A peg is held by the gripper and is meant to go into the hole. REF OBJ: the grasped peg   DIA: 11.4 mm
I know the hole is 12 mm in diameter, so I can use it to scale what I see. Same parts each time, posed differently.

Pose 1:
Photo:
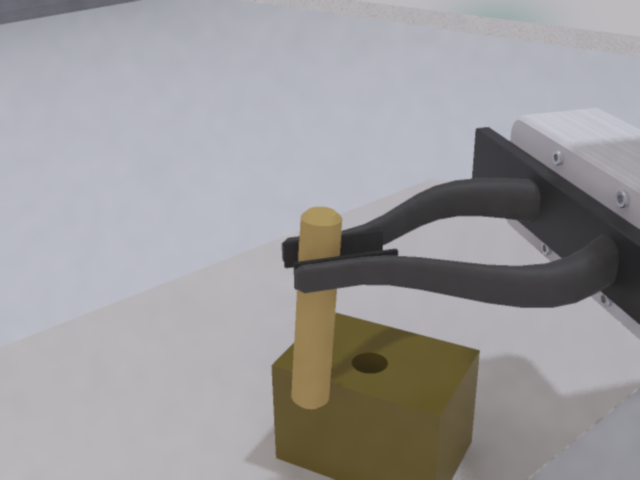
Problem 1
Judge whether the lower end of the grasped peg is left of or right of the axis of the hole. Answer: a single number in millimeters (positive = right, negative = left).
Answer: -18.9
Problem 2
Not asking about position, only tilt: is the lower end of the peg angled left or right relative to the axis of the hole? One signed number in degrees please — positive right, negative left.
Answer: -4
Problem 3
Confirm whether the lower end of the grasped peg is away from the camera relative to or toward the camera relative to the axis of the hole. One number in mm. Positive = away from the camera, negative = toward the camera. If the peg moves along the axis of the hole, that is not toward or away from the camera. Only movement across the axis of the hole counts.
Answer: -23.0
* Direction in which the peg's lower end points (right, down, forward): [-0.06, 0.91, 0.42]

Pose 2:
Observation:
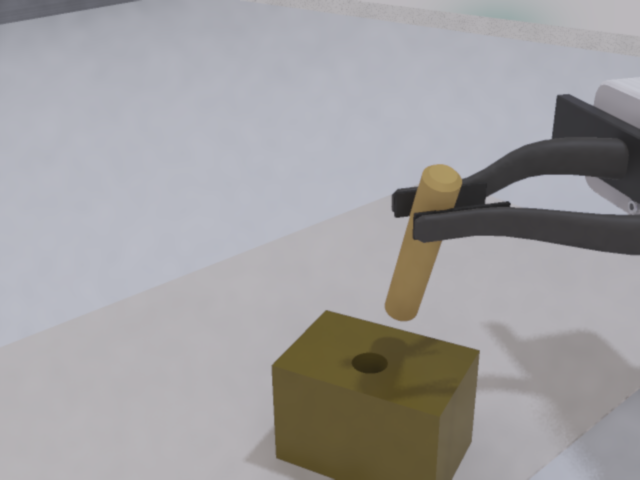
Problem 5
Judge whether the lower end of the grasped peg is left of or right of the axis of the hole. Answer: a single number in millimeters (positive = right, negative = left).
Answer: 9.6
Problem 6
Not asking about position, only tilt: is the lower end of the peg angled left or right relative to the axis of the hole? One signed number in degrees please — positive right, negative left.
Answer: -9
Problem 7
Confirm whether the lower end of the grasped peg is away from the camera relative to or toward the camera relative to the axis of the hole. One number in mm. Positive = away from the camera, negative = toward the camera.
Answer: 11.6
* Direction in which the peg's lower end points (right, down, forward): [-0.12, 0.68, 0.73]

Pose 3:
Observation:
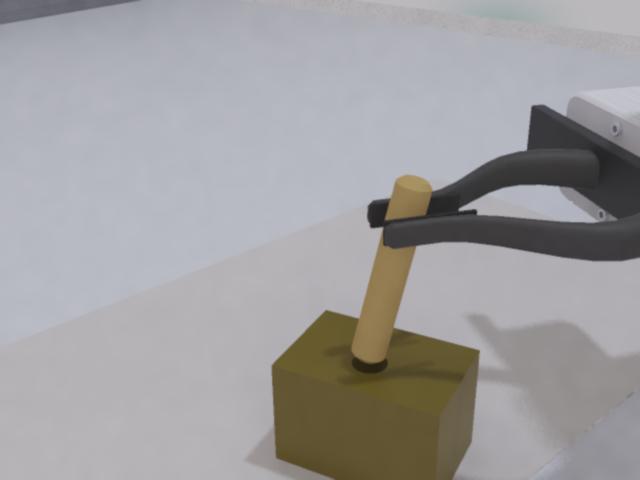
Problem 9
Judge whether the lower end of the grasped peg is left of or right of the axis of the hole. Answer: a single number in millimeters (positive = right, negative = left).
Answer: -0.9
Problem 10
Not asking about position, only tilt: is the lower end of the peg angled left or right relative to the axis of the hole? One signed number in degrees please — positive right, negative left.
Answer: -13
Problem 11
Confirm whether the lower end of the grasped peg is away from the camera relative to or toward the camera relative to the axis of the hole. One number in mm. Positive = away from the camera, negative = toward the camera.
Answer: -1.4
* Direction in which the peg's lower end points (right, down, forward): [-0.21, 0.90, 0.38]

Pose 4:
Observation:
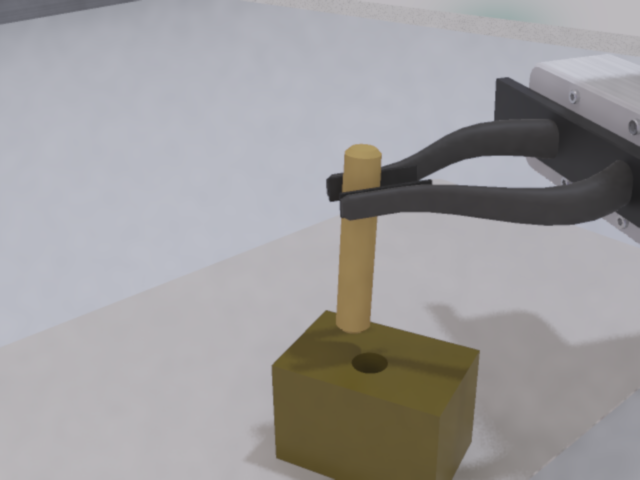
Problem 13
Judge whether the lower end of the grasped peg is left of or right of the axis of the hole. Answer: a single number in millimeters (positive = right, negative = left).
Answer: -5.7
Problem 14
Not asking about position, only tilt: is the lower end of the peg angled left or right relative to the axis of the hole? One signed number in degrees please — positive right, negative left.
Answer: -3
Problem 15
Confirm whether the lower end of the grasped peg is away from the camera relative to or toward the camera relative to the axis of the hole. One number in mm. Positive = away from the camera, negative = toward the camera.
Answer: 6.5
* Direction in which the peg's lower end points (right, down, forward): [-0.04, 0.91, 0.40]

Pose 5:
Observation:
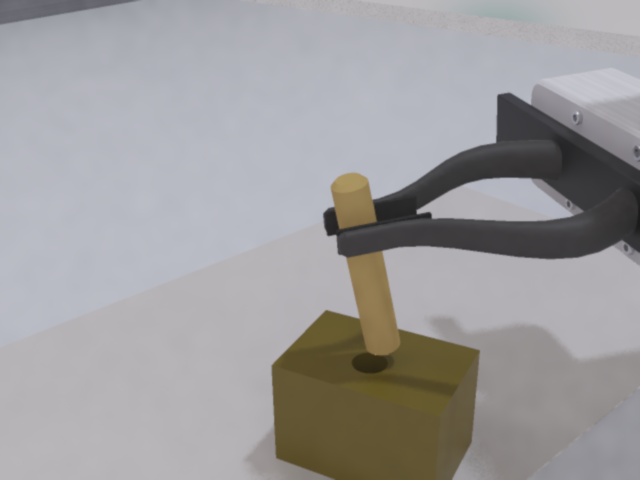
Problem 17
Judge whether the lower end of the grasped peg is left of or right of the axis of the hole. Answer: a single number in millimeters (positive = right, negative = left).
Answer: 4.5
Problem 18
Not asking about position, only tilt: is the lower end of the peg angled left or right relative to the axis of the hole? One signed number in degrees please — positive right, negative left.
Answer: 11
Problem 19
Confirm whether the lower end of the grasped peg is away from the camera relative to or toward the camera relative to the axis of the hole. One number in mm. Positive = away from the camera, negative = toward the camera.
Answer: 1.7
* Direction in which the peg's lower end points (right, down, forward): [0.21, 0.86, 0.47]
